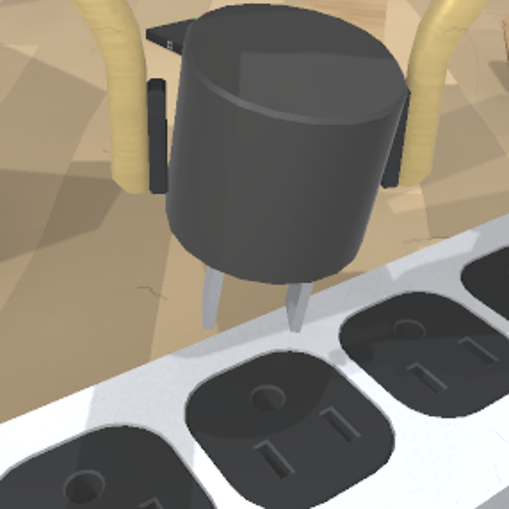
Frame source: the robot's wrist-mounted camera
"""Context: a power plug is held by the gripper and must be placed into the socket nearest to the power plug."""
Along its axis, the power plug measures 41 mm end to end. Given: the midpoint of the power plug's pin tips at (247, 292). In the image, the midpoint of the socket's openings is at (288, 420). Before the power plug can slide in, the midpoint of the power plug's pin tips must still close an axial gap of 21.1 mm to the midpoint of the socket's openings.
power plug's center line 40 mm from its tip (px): (294, 61)
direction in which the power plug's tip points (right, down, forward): [-0.17, 0.82, 0.55]
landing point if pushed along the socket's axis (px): (244, 395)
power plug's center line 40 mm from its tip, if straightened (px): (252, 43)
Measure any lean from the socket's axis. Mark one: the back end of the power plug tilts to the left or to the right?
right
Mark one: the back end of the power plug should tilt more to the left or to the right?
left
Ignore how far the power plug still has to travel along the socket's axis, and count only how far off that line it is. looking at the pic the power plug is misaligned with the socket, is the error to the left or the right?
to the left
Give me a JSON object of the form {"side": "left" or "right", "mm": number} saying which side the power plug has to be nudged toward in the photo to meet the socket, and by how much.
{"side": "right", "mm": 7.2}
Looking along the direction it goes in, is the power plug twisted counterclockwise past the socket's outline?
No.
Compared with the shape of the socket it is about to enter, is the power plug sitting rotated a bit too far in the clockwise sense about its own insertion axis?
Yes
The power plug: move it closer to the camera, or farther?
Closer
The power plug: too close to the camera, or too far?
Too far
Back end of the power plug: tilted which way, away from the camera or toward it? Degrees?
Toward the camera, 6°
